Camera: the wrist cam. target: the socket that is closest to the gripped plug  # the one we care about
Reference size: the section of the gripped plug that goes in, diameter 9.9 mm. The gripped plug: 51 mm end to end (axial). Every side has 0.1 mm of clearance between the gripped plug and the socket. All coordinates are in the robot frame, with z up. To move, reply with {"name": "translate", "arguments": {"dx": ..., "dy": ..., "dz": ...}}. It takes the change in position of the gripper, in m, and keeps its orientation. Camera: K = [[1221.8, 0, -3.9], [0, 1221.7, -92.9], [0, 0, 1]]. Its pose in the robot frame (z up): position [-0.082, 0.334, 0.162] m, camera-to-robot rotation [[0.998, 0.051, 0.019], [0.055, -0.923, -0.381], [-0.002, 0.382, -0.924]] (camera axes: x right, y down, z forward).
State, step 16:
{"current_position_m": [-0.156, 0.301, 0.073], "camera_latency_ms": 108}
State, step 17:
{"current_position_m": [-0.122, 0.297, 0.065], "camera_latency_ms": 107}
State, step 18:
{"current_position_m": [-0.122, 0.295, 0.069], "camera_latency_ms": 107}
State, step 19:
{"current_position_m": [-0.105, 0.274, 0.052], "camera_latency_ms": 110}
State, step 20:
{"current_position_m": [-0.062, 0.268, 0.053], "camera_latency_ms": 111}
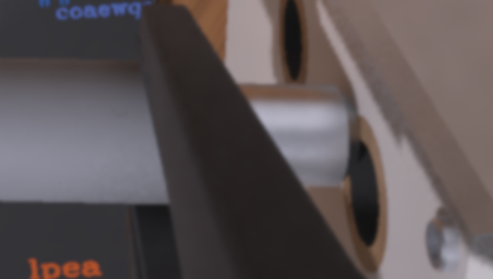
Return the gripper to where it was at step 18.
{"name": "translate", "arguments": {"dx": -0.060, "dy": 0.027, "dz": 0.016}}
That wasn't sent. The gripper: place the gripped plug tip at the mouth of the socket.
{"name": "translate", "arguments": {"dx": 0.001, "dy": -0.003, "dz": 0.005}}
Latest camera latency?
111 ms
